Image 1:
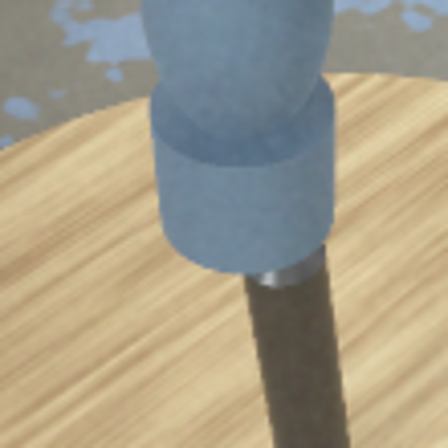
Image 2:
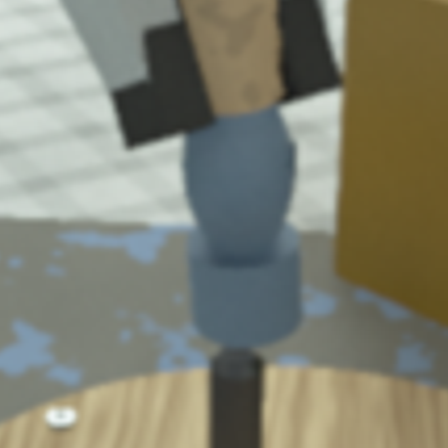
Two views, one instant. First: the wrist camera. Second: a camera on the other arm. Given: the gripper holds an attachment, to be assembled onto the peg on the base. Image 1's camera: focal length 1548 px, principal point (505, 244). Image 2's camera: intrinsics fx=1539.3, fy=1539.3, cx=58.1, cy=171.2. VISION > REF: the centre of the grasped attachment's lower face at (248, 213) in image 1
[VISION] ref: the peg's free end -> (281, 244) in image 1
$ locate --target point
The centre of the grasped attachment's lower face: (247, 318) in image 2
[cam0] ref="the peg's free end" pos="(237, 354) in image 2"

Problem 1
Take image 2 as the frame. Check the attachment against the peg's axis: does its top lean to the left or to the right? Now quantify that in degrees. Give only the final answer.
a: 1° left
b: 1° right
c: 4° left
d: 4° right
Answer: c
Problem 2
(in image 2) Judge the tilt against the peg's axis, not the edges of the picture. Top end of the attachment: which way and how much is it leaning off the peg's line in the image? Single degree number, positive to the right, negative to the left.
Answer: -4°
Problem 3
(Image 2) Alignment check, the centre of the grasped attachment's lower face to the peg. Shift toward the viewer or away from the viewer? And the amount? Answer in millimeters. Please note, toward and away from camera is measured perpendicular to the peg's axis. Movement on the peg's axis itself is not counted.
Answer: 2.2 mm toward
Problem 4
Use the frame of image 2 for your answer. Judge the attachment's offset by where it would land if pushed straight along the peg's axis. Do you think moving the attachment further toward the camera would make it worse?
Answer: No
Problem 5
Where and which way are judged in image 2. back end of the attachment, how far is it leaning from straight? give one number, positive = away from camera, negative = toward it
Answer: -3°
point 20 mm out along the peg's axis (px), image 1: (256, 86)
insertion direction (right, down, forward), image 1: [0.01, 0.70, 0.71]
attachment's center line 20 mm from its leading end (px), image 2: (239, 200)
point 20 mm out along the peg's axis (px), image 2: (238, 234)
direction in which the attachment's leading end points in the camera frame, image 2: [0.11, 0.89, 0.45]
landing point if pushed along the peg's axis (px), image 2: (246, 347)
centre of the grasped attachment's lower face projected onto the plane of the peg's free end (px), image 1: (254, 250)
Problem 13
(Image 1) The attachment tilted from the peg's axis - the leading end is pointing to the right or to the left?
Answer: left
